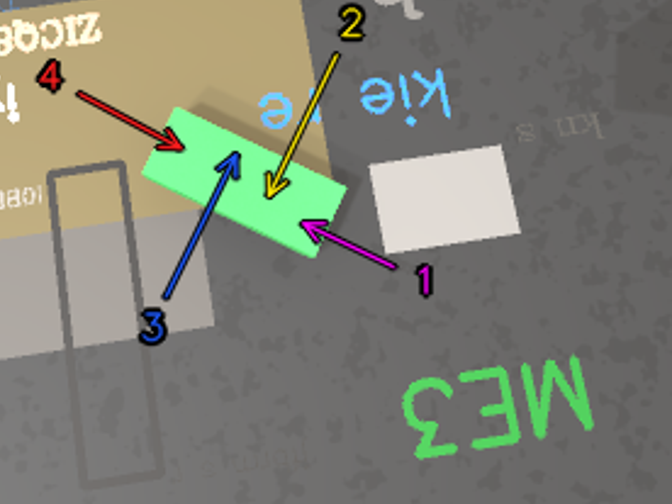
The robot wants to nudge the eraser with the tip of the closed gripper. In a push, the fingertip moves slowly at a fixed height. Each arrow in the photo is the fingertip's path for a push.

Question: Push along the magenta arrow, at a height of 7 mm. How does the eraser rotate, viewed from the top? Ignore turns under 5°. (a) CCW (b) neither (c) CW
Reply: b
